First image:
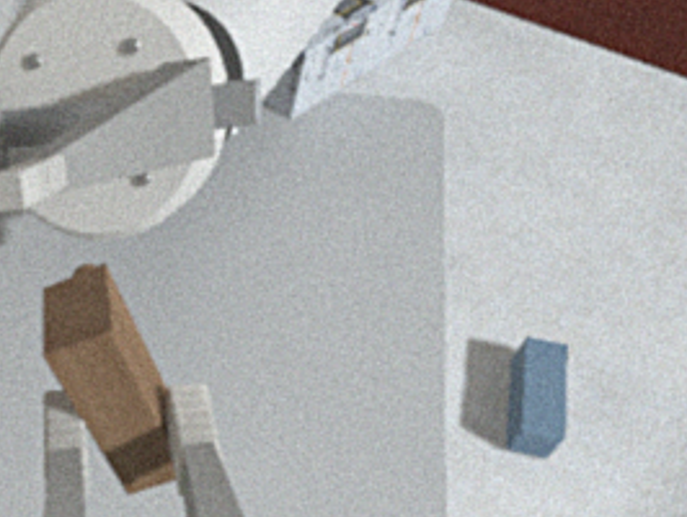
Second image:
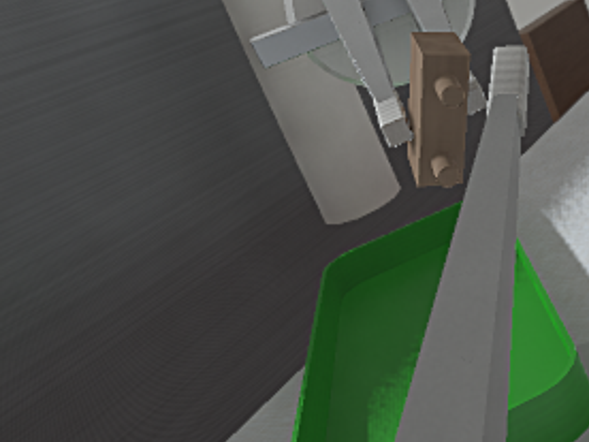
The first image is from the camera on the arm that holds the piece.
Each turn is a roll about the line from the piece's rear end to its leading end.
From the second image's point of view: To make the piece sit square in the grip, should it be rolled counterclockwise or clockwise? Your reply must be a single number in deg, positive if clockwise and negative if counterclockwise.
-23
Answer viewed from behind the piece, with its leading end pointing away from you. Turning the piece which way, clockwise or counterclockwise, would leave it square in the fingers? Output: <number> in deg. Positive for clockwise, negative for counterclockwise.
23
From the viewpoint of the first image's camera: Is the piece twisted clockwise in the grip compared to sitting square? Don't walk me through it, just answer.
No
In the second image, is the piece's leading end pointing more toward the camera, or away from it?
Toward
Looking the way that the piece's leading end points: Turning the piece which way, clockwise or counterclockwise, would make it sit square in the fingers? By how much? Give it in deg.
Clockwise, 23°
